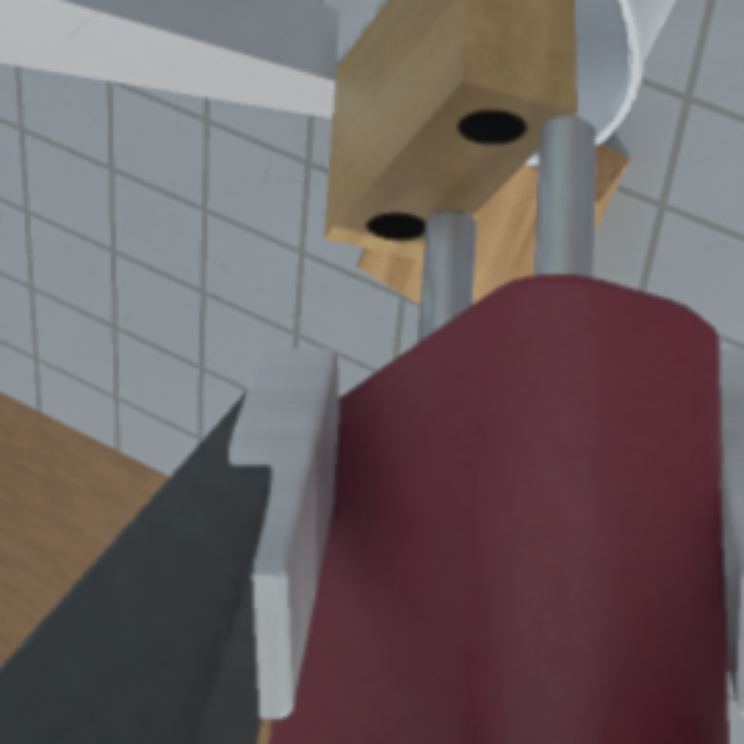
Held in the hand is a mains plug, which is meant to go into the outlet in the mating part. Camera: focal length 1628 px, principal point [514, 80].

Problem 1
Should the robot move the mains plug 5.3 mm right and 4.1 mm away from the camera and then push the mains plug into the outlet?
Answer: No. That move goes the wrong way. Swing the mains plug's tail end 2° right, pivoting on its tip. Roll it 3° counterclockwise, as seen from its tail end. Shift the mains plug 5.3 mm left and 4.1 mm away from the camera. Then guide it straight in.
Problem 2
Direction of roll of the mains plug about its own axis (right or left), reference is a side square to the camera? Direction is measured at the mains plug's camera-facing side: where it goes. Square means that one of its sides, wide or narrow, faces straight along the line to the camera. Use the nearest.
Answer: Right
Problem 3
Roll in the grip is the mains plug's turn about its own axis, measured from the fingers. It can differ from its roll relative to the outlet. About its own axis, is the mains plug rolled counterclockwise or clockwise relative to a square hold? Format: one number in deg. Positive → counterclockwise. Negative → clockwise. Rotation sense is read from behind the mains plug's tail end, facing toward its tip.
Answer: -30
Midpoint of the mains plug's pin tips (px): [506, 174]
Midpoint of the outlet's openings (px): [442, 179]
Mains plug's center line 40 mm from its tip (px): [480, 690]
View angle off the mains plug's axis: 62°
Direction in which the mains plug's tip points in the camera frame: [0.04, -0.85, 0.52]
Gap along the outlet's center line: 1.7 mm
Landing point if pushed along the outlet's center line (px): [507, 156]
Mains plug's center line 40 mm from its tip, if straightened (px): [505, 688]
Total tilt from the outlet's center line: 3°
